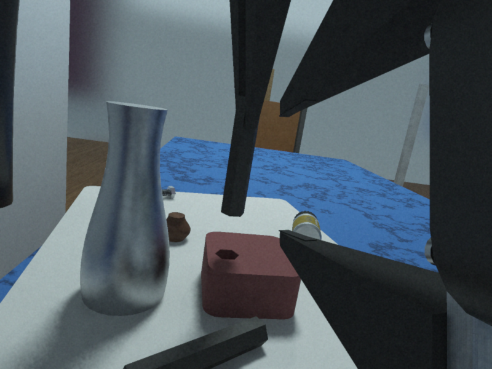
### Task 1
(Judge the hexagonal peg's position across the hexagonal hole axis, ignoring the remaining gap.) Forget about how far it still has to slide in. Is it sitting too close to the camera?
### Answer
No
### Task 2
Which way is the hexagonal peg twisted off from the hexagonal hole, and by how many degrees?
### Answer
Counterclockwise, 8°
